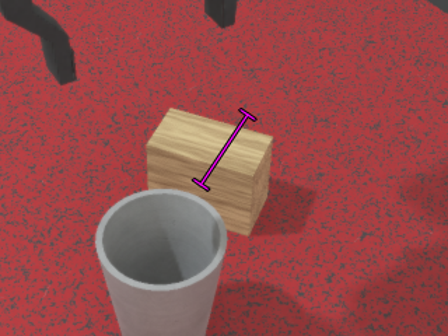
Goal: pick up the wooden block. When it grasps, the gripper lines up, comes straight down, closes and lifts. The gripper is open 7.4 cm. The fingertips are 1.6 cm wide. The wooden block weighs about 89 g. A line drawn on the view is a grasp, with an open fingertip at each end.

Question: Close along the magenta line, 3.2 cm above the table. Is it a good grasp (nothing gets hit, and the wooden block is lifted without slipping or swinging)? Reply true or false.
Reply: false
